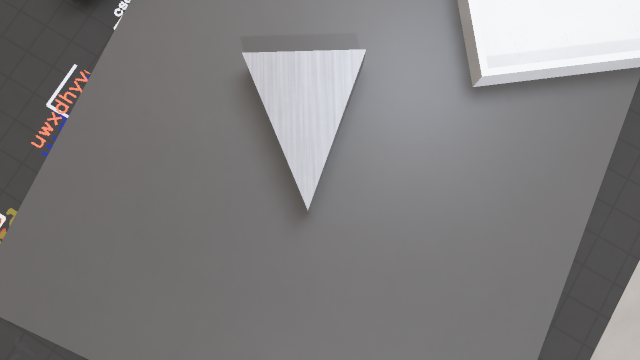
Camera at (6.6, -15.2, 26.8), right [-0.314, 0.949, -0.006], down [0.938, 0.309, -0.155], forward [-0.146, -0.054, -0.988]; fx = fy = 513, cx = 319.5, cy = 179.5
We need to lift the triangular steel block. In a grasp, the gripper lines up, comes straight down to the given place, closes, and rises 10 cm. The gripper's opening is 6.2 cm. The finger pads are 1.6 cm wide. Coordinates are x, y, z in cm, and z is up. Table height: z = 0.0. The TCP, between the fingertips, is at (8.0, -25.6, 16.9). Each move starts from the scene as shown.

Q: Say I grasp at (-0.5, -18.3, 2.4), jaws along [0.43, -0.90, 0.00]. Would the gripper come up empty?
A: Yes.

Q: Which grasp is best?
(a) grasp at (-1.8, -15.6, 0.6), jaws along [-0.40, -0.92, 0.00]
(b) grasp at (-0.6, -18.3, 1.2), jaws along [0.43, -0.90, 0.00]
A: (b)

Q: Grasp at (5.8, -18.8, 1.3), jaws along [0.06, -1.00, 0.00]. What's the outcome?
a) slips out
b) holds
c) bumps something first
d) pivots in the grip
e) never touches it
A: e

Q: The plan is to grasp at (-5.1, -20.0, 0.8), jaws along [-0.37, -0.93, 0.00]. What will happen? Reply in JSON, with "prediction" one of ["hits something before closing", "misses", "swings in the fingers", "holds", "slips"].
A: {"prediction": "hits something before closing"}

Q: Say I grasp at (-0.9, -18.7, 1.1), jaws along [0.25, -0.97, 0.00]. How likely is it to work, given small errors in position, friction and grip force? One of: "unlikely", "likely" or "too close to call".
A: likely

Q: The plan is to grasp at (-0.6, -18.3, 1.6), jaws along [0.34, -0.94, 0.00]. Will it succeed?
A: Yes.

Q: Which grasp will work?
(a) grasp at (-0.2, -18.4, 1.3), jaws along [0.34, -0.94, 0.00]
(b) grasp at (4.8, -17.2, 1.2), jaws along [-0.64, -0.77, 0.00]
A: (a)

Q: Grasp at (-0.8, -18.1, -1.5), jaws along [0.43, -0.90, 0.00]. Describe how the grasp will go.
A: A finger hits the table on the way in.

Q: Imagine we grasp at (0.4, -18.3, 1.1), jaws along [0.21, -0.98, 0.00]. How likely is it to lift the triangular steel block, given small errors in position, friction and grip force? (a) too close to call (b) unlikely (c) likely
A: c
